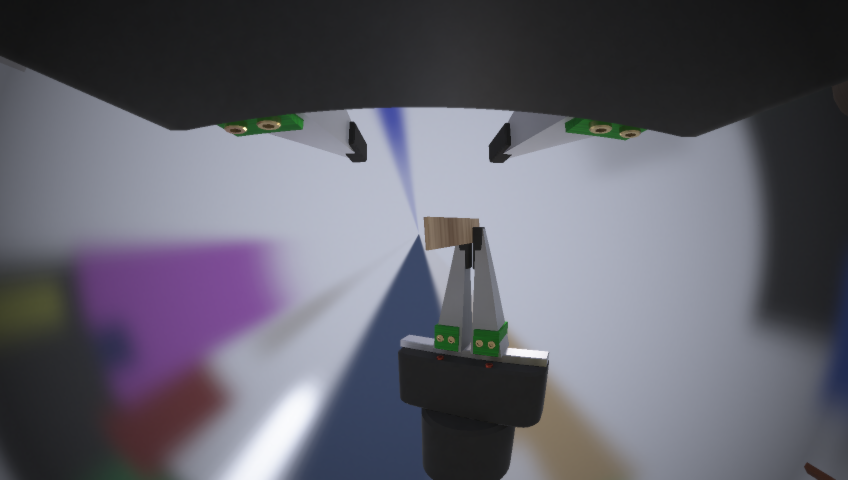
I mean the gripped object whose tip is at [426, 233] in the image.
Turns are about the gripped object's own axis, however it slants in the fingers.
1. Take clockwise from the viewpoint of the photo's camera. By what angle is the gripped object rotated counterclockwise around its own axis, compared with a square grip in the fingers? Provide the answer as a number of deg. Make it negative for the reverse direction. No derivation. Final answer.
3
